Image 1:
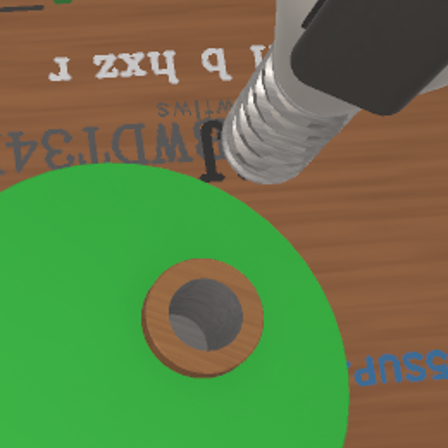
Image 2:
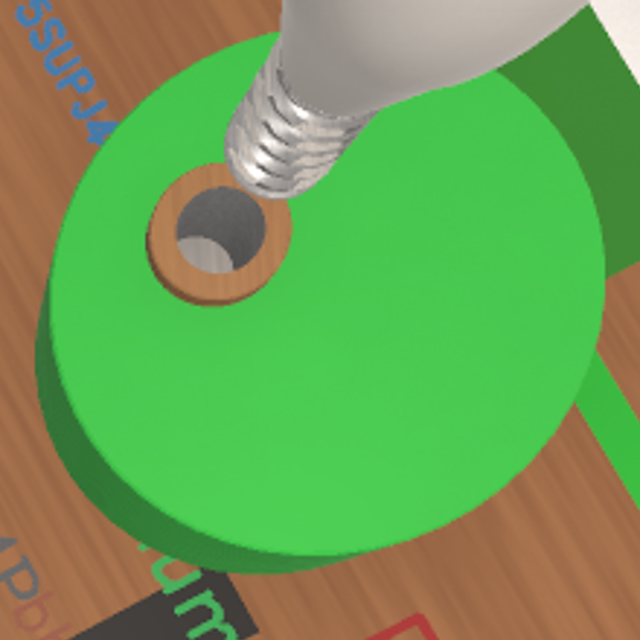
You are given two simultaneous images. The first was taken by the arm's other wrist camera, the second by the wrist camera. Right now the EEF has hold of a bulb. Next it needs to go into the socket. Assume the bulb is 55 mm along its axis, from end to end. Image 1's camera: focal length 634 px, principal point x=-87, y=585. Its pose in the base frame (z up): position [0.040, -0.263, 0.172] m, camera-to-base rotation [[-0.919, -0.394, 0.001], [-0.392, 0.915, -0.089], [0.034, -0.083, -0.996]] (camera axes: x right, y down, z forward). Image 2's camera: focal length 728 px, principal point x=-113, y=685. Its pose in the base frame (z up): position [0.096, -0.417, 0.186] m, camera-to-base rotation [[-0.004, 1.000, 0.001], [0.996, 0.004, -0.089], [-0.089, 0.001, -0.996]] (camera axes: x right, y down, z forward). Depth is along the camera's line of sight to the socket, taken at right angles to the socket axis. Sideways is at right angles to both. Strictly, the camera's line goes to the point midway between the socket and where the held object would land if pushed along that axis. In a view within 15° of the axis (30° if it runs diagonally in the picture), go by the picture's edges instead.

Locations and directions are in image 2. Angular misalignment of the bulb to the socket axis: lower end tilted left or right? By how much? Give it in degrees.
4° left
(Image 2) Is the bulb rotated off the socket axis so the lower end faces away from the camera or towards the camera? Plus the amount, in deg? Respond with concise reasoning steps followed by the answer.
If it were straight, the bulb would be seen about 39° from end-on
It's seen about 42° from end-on
Its rear end leans 42 - 39 = 3° away from the camera, so its lower end points towards the camera
Final answer: 3° towards
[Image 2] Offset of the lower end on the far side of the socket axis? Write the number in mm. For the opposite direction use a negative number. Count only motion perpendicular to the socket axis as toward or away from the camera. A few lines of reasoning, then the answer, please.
Image 2: lower end at x=275, y=148, socket at x=220, y=230
Image 1: lower end at x=266, y=139, socket at x=205, y=314
Let g be the gap along the axis, d the offset away from image 2's camera, and s the offset to the right in image 2
s ≈ 1.0 mm
In image 2 it looks 11.8 mm out along the axis: 0.57 g + 0.82 d = 11.8
In image 1 it looks 25.1 mm out along the axis: 0.6 g - 0.13 d - 0.79 s = 25.1
Solving: g = 40.2 mm, d = -13.6 mm
Final answer: -13.6
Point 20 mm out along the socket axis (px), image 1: x=253, y=265
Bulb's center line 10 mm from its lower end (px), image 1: x=301, y=95
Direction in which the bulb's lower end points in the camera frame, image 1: [0.00, 0.00, 1.00]
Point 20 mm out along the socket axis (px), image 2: x=261, y=160
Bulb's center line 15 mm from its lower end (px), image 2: x=336, y=64
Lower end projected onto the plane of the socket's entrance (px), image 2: x=189, y=290
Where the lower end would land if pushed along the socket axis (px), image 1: x=167, y=271
